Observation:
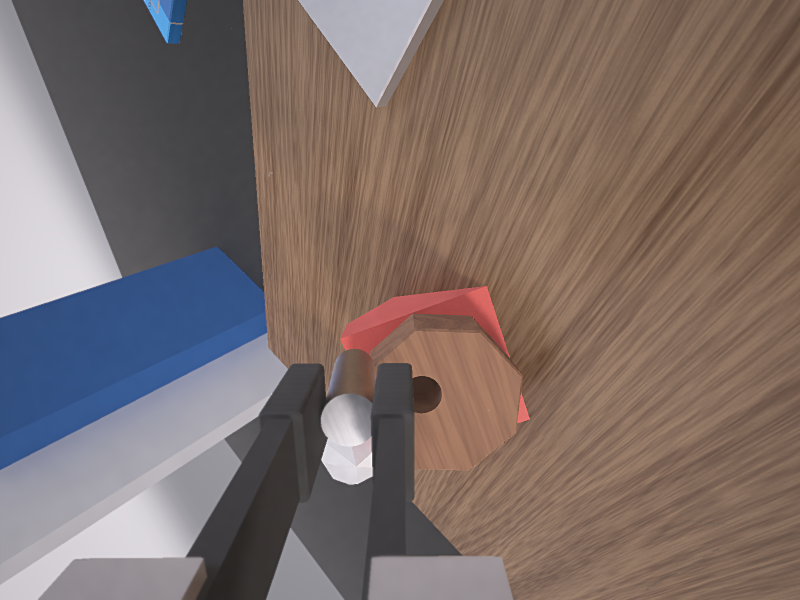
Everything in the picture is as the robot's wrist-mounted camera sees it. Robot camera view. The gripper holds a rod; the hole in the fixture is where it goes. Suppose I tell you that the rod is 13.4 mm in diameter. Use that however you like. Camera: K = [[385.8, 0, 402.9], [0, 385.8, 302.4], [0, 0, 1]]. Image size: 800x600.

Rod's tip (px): (354, 368)
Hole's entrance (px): (421, 394)
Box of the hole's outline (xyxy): [401, 376, 441, 413]
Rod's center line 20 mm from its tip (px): (352, 391)
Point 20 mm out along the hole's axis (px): (425, 425)
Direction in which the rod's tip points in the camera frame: [-0.09, -0.16, 0.98]
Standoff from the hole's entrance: 6.9 mm
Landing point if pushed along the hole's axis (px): (356, 360)
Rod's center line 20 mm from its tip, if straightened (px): (346, 396)

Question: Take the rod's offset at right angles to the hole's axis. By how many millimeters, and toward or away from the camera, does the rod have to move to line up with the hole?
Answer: 12.0 mm away from the camera.

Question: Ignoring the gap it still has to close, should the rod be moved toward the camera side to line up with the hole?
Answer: No

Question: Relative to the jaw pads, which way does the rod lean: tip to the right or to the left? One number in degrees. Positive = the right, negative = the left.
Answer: -5

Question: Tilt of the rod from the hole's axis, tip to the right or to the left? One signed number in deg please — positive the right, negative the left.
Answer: -5

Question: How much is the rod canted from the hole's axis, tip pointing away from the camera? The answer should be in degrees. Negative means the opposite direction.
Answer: +5

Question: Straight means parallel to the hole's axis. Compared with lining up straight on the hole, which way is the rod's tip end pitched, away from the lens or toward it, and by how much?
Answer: Away from the lens, 5°
